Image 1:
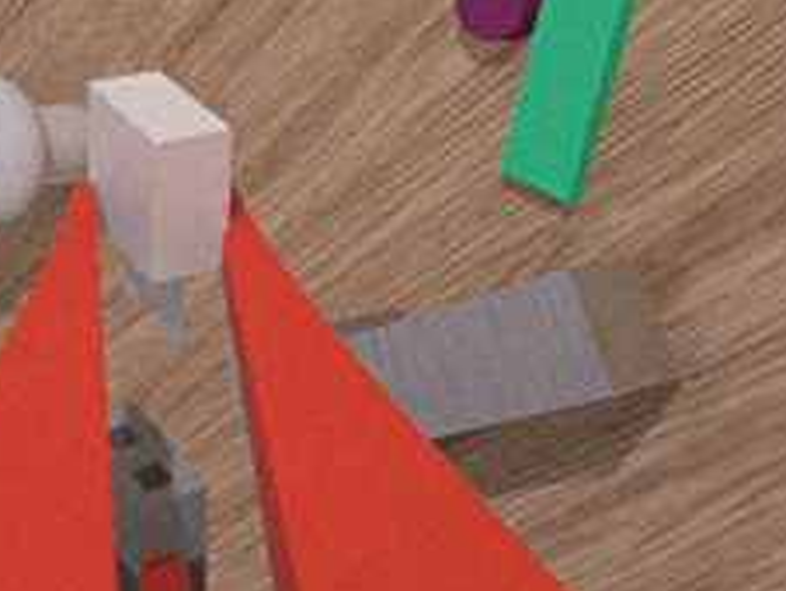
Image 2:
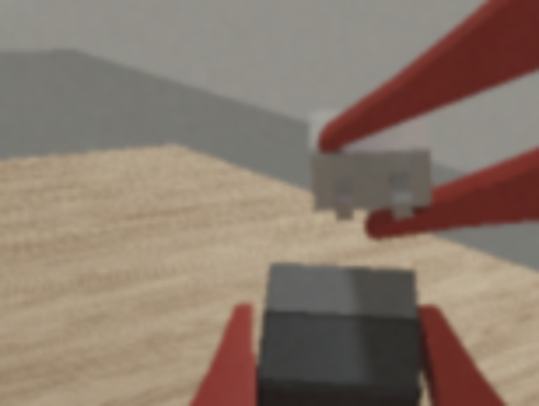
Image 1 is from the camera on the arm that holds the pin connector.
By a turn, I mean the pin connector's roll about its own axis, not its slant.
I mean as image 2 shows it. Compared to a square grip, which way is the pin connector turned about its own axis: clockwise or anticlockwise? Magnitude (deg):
22° clockwise
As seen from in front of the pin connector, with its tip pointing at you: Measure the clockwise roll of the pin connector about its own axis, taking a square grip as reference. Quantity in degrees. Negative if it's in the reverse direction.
+22
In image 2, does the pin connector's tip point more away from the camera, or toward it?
toward
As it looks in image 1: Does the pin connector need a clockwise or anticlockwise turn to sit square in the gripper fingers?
clockwise
